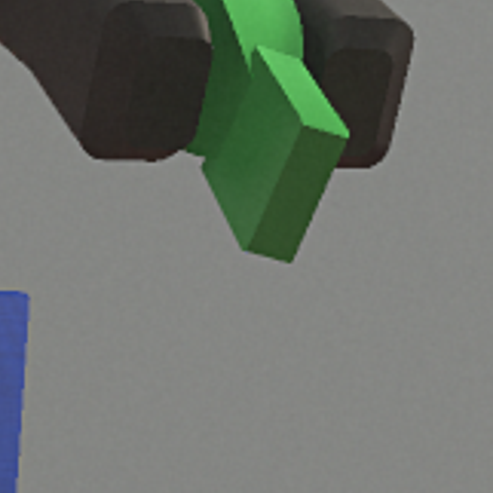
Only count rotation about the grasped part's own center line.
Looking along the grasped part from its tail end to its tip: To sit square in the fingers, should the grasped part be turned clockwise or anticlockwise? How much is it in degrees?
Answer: 11° clockwise
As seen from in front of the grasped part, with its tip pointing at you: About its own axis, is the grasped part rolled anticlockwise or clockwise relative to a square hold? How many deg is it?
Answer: 11° clockwise
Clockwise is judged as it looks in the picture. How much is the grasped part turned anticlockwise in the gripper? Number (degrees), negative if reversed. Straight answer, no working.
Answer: -11
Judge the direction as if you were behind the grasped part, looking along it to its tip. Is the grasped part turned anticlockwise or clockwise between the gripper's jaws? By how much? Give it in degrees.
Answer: 11° anticlockwise
